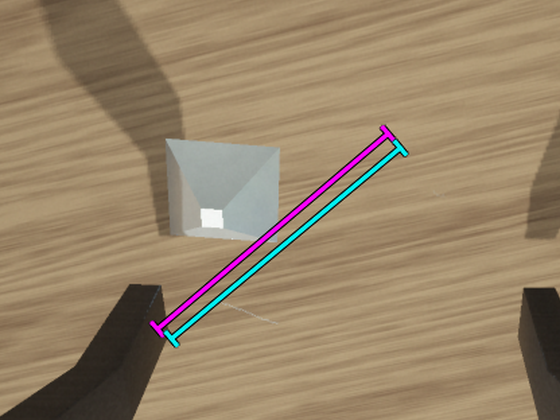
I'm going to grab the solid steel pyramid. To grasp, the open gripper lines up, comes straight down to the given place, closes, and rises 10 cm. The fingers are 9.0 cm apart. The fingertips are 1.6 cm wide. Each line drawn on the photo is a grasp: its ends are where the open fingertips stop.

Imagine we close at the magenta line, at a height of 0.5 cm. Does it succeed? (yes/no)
no
